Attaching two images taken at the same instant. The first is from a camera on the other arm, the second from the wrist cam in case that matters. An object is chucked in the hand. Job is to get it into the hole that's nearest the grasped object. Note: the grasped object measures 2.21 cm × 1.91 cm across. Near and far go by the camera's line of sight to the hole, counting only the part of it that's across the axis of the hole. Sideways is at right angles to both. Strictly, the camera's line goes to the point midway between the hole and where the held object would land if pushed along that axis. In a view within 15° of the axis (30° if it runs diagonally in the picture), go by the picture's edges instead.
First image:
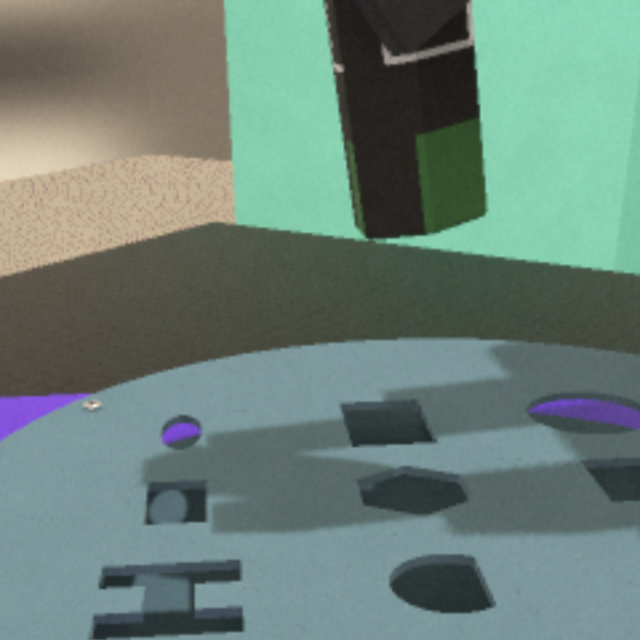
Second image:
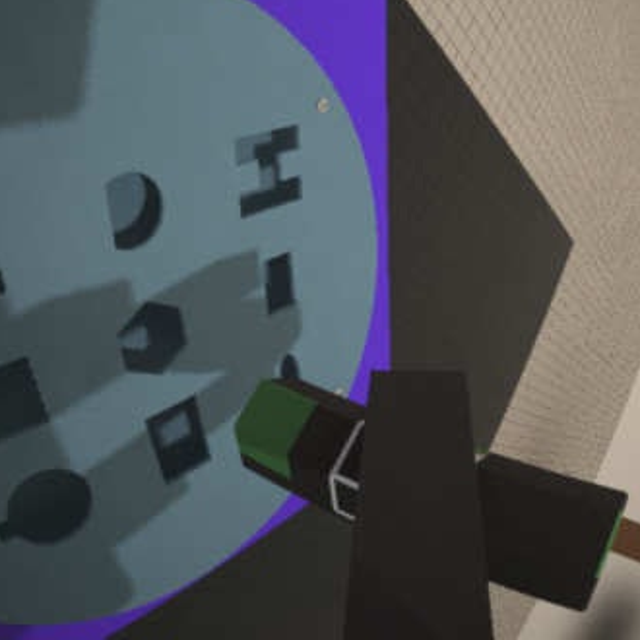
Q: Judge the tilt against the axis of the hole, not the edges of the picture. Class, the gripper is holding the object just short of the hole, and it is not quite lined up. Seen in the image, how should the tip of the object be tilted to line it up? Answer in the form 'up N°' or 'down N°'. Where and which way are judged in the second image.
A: up 7°
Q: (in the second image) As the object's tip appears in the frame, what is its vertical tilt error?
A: Tip tilted down
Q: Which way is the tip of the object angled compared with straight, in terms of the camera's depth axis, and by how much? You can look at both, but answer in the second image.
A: Toward the camera, 6°
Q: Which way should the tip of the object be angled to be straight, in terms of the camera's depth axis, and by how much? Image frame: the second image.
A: Away from the camera, 6°
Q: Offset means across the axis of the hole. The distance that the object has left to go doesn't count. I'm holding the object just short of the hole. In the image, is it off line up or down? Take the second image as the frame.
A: up
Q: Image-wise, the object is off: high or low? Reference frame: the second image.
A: High
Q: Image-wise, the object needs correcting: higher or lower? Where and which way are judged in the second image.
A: Lower
